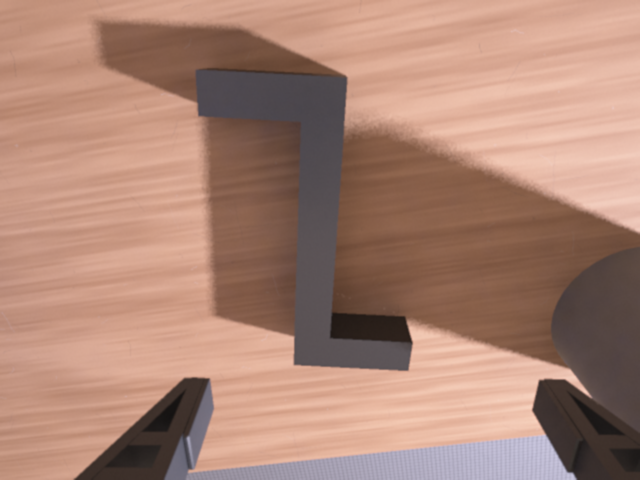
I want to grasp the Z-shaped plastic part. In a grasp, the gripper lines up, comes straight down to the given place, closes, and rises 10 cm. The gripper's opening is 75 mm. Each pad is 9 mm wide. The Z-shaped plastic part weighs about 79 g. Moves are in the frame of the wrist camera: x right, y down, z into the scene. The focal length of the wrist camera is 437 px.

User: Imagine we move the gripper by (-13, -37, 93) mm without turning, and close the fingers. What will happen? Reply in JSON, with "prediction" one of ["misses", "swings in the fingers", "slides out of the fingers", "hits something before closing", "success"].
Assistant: {"prediction": "success"}

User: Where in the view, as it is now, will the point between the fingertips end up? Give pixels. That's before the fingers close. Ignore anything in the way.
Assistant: (317, 237)

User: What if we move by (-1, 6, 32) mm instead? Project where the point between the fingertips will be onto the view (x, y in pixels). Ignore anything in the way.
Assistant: (357, 376)

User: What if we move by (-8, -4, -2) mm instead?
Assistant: (339, 378)
